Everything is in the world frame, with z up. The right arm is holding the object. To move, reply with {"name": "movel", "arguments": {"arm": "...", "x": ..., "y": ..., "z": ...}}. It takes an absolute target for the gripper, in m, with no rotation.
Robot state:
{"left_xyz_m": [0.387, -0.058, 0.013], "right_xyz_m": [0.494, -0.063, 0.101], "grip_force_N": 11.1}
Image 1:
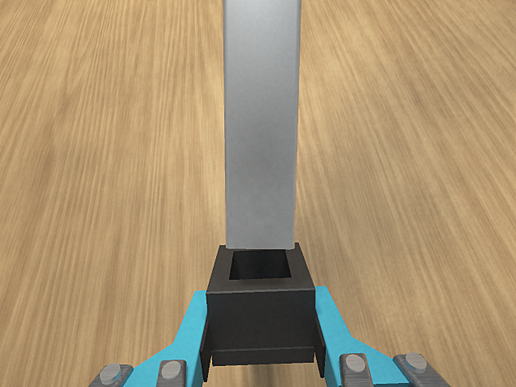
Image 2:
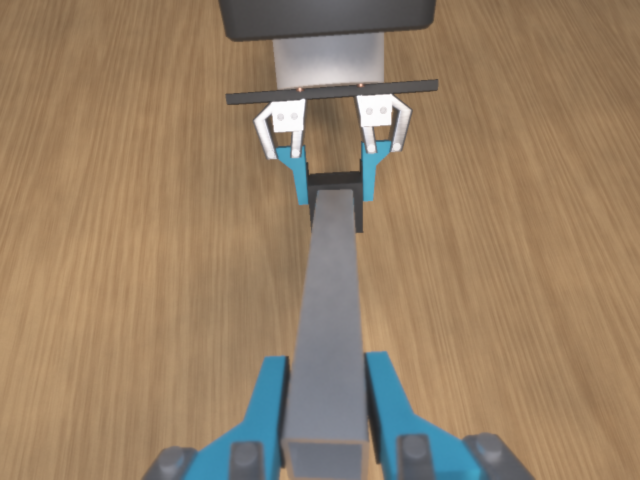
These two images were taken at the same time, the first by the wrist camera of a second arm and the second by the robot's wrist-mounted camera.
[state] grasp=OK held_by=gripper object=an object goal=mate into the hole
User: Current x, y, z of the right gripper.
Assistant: [0.494, -0.063, 0.101]
